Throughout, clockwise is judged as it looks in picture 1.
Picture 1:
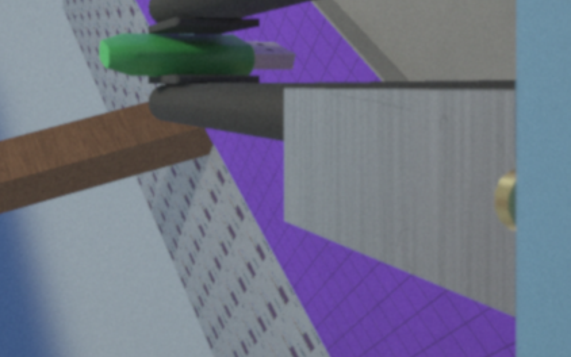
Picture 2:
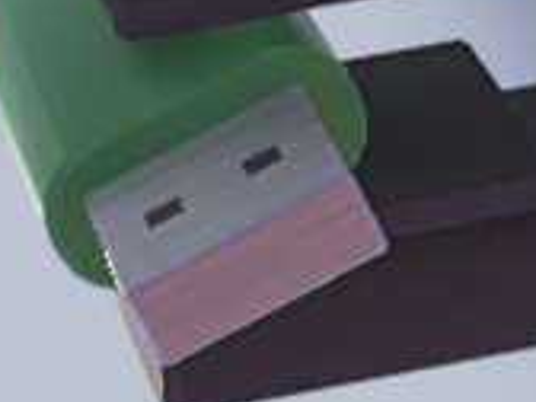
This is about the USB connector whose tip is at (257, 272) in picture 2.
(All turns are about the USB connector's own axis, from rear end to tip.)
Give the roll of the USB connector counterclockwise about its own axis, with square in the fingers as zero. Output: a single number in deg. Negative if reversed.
-19.2
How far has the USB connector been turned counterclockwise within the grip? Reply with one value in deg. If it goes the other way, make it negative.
-19.2
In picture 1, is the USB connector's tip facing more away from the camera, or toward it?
away
